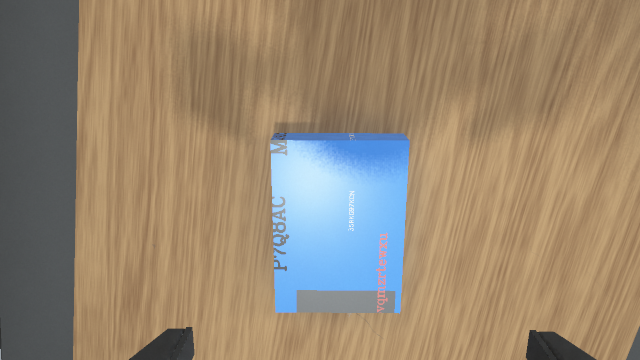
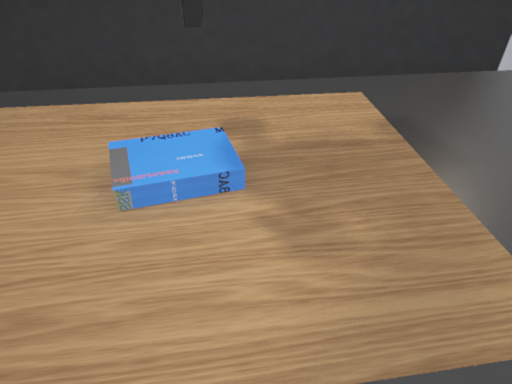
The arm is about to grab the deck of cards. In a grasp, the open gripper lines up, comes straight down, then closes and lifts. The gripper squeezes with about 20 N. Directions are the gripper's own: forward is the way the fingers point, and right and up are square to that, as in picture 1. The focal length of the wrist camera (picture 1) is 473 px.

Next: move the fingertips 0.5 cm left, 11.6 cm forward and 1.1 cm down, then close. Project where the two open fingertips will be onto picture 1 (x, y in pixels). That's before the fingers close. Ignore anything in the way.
[245, 225] and [425, 226]

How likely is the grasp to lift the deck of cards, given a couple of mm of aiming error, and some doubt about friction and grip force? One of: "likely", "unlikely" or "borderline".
likely

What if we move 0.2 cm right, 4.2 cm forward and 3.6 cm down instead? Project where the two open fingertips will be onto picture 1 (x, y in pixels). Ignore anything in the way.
[233, 354] and [475, 356]

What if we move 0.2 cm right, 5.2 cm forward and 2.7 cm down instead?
[237, 319] and [470, 321]
